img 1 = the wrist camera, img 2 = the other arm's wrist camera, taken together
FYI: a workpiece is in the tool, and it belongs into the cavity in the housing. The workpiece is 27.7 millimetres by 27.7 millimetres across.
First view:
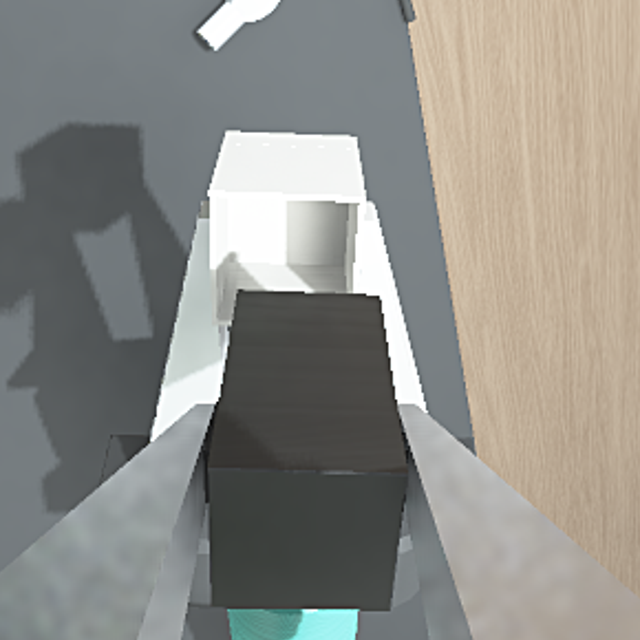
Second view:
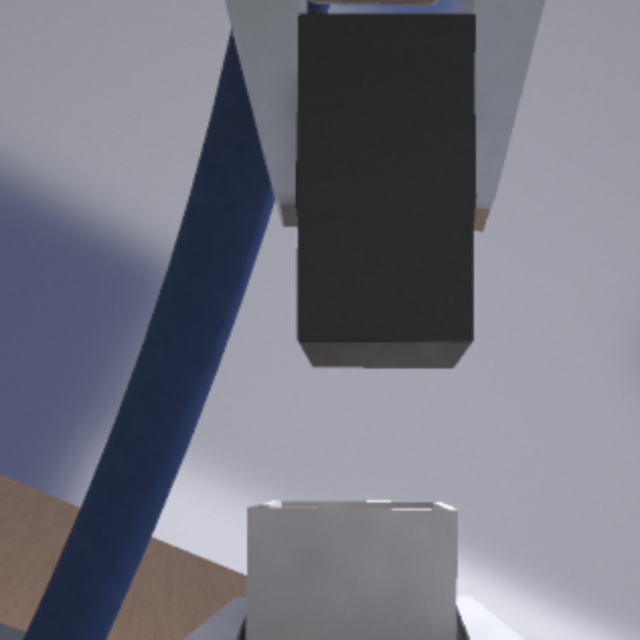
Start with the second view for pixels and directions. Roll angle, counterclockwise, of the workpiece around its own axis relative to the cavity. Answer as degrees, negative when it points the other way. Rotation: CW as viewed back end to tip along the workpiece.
0
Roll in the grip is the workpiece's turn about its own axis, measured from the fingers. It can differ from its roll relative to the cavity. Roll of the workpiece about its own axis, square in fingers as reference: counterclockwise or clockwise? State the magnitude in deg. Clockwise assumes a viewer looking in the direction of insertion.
clockwise, 2 degrees
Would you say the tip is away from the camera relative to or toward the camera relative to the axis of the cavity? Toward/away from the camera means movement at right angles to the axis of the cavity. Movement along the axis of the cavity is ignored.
toward
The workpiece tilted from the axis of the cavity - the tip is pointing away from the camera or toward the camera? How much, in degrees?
0 degrees
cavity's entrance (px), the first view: (285, 263)
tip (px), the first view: (306, 351)
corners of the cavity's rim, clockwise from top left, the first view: (215, 196), (359, 202), (350, 325), (217, 320)
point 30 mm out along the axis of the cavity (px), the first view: (281, 333)
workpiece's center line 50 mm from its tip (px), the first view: (304, 537)
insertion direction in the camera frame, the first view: [-0.01, -0.48, 0.88]
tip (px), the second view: (384, 356)
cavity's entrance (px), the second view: (355, 504)
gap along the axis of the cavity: 26 mm
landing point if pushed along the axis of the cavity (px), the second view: (382, 506)
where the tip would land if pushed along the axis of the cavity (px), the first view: (306, 288)
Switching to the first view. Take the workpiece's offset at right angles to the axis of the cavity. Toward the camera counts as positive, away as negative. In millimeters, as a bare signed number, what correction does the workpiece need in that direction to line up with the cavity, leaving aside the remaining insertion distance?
6
